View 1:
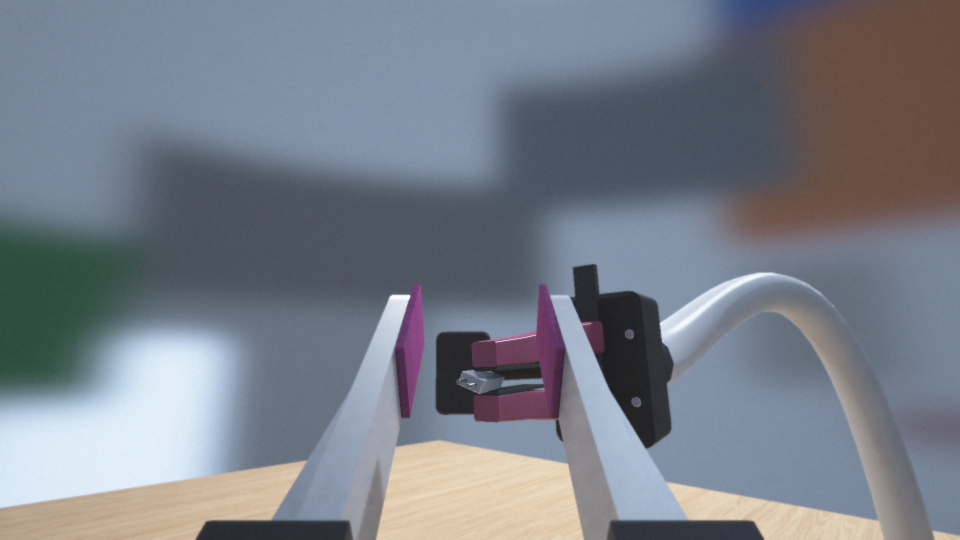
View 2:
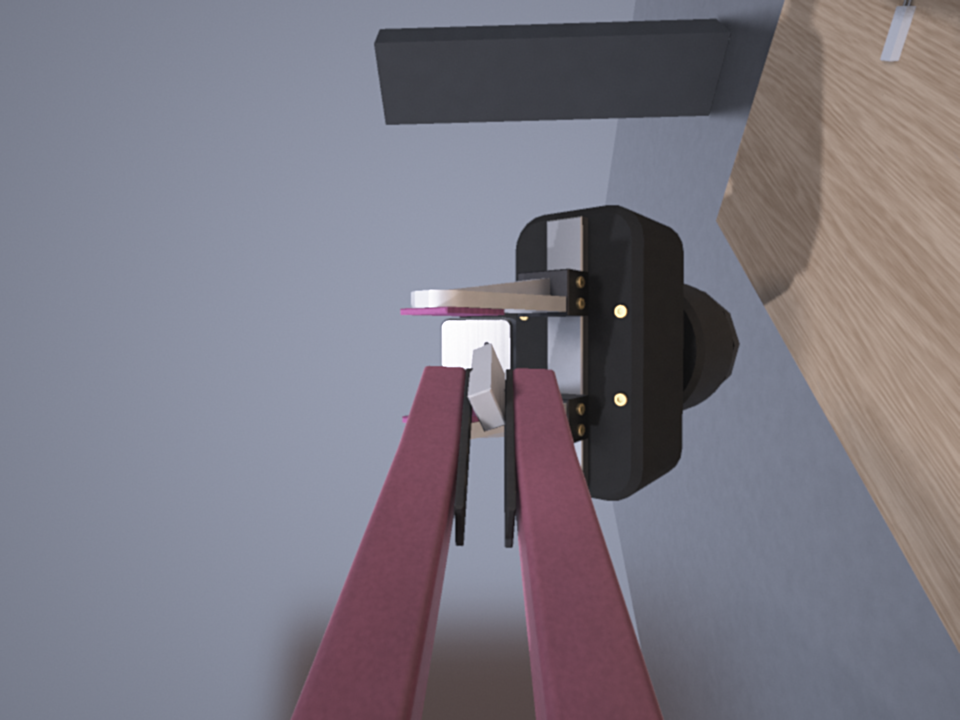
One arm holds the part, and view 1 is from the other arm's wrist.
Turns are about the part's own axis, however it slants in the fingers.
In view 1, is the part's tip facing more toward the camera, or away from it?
toward
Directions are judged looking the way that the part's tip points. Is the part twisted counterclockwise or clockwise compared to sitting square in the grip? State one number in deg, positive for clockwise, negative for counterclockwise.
-23
